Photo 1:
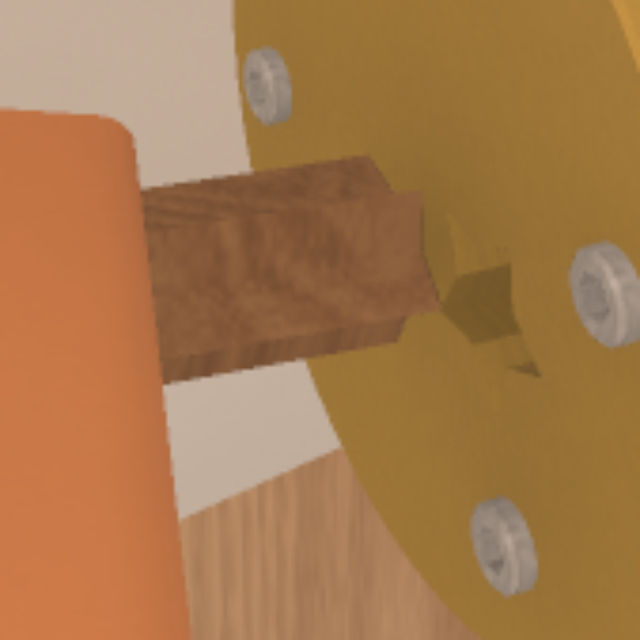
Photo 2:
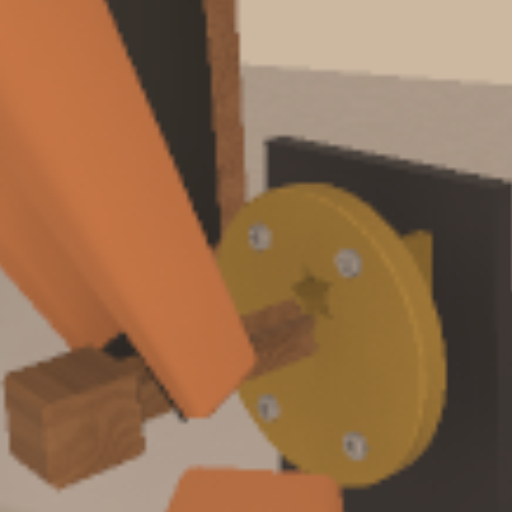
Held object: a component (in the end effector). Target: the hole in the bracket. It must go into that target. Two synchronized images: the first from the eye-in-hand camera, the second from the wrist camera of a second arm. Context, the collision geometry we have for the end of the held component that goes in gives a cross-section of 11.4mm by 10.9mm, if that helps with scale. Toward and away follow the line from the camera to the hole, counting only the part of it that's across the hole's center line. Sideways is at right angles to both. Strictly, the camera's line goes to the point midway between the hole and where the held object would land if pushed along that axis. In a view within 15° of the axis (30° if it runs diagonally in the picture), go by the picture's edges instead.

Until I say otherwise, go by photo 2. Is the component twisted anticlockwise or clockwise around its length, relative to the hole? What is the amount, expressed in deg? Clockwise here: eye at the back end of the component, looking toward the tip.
2° clockwise
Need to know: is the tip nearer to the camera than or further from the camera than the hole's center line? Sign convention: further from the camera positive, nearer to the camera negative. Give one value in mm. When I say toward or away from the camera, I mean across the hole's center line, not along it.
2.4
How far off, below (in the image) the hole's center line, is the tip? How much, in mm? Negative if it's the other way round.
5.2
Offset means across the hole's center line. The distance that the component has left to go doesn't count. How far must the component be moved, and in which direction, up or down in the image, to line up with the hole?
5.2 mm up
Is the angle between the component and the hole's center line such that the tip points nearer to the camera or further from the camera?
Nearer
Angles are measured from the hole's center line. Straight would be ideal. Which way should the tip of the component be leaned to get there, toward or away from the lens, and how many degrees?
Away from the lens, 4°
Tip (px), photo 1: [399, 247]
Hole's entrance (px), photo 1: [485, 311]
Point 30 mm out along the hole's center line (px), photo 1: [41, 424]
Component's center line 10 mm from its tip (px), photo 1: [259, 270]
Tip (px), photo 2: [302, 327]
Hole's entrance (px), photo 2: [312, 294]
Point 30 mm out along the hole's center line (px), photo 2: [190, 338]
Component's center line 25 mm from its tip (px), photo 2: [196, 368]
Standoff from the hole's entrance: 3.2 mm
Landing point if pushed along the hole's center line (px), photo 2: [314, 322]
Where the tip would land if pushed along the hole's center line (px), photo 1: [443, 236]
